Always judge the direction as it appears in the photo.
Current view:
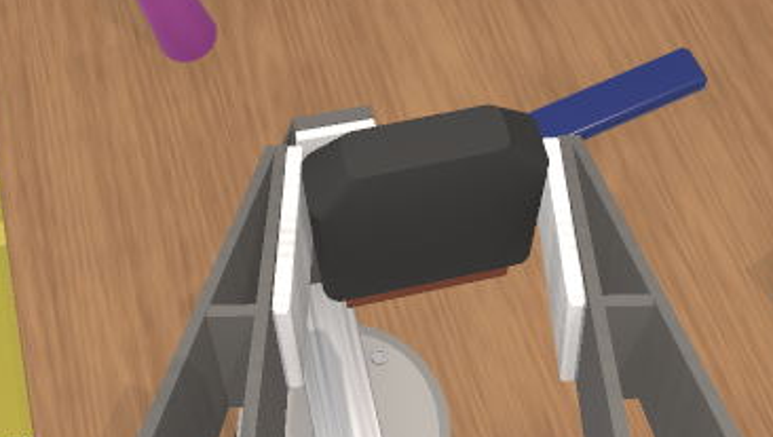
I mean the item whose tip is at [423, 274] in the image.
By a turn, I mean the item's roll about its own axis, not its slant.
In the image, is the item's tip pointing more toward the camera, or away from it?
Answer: away
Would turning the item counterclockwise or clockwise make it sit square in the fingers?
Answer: clockwise
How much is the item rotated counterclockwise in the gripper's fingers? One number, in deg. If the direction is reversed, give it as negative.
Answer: 11
